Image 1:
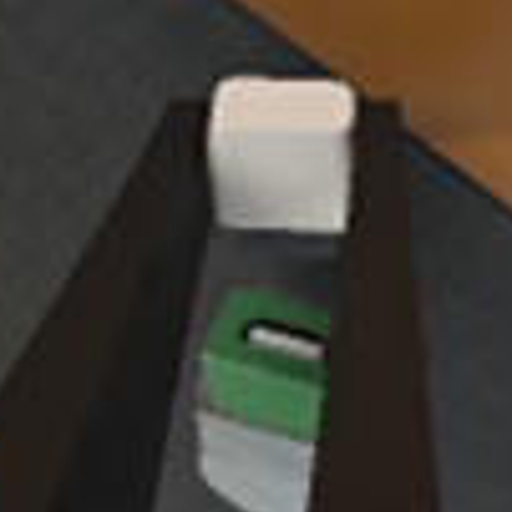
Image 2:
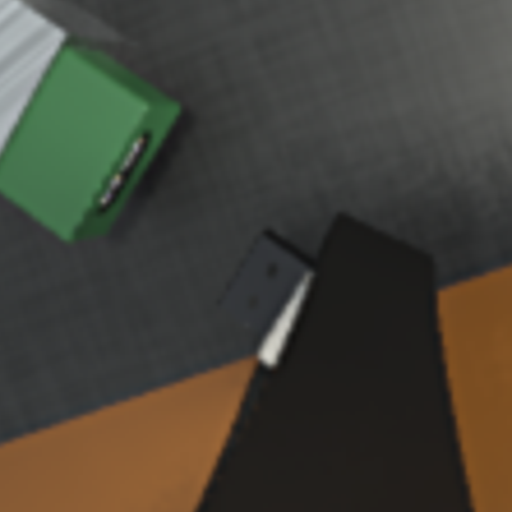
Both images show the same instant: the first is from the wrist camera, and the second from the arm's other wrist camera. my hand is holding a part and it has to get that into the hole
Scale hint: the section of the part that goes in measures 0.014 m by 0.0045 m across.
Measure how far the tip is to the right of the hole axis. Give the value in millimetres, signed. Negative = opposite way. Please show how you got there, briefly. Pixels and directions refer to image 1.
Tip at (288, 245), hole at (285, 338)
Gap along the axis ≈ 21.8 mm
Pushed straight in, it lands at (298, 331)
Its miss has a component of 12.9 px right
Scale that way ≈ 6.49 px/mm
Offset = 12.9 / 6.49 = 2.0 mm
Final answer: 2.0
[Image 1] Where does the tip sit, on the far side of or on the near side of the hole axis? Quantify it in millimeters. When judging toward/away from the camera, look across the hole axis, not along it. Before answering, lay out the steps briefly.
Image 1: tip at (288, 245), hole at (285, 338)
Image 2: tip at (244, 263), hole at (125, 173)
Let g be the gap along the axis, d the offset away from image 1's camera, and s the offset to the right in image 1
s ≈ 2.0 mm
In image 1 it looks 12.9 mm out along the axis: 0.55 g + 0.83 d - 0.01 s = 12.9
In image 2 it looks 21.4 mm out along the axis: 0.95 g + 0.23 d + 0.2 s = 21.4
Solving: g = 21.8 mm, d = 1.1 mm
Final answer: 1.1 mm to the far side
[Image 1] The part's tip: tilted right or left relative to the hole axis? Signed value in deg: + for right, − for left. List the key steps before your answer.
Tip at (288, 245)
20 mm back along its center line: (284, 144)
If it were straight, that would be at (278, 150)
The difference has a component of 7.2 px right
At about 7.77 px/mm, that's 7.2 / 7.77 = 0.9 mm
Its tail end leans asin(0.9 / 20) = 3° that way, so its tip points left
Final answer: -3
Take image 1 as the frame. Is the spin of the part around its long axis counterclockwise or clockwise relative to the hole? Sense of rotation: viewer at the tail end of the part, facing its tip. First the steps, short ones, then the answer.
Across its tip, its midline runs from (238, 243) to (338, 247)
Matched to the hole, that would run from (242, 232) to (335, 258)
So it's rolled about 17° counterclockwise
Final answer: counterclockwise
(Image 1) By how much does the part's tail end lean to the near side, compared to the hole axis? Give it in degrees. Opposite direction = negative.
-3
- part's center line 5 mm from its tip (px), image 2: (272, 283)
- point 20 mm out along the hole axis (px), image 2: (234, 250)
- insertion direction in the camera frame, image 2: [-0.83, -0.56, 0.02]
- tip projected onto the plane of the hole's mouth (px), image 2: (126, 180)
